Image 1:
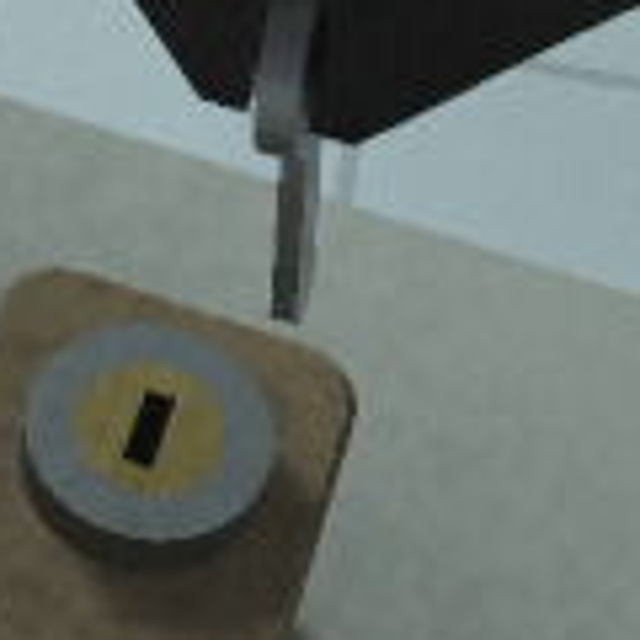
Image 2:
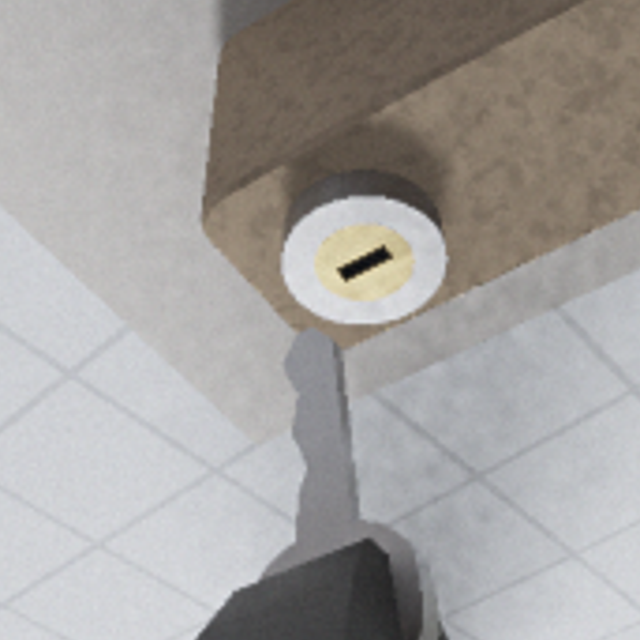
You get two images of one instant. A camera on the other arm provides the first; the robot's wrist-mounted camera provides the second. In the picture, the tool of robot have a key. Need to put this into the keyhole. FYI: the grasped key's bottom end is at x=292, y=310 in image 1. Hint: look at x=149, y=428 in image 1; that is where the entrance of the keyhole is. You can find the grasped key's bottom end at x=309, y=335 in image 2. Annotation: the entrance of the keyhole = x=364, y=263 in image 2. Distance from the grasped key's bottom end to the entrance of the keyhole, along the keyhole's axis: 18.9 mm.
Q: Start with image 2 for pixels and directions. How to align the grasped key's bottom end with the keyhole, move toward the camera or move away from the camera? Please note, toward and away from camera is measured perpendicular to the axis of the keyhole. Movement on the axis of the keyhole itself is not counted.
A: away

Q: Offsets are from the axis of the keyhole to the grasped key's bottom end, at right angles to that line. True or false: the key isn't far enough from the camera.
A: True

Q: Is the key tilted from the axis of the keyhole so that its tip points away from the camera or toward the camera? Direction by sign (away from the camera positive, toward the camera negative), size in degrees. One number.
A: -5

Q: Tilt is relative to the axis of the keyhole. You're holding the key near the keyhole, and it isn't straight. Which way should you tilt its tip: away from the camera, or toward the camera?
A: away

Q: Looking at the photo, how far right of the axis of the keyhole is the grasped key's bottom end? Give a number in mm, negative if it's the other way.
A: -7

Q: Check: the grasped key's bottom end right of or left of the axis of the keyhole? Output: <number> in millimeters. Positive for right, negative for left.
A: -7

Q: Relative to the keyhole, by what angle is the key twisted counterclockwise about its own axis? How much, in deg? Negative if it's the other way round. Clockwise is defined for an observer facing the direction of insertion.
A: 0

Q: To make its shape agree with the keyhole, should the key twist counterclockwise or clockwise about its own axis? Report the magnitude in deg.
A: 0°
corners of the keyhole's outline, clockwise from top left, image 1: x=146, y=388, x=176, y=399, x=151, y=469, x=120, y=459
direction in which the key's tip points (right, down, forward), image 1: [0.10, 0.67, 0.73]
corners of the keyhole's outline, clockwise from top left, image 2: x=334, y=269, x=383, y=244, x=394, y=257, x=345, y=282
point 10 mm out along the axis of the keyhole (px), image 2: x=368, y=318
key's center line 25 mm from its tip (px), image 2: x=327, y=533
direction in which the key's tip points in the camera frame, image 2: [-0.06, -0.79, 0.61]
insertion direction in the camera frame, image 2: [0.01, -0.74, 0.67]
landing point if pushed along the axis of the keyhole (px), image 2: x=308, y=227
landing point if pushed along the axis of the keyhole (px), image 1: x=258, y=438

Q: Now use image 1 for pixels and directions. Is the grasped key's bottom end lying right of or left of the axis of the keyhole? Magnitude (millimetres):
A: right, 9 mm

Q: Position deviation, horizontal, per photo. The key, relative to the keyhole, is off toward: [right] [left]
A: Right
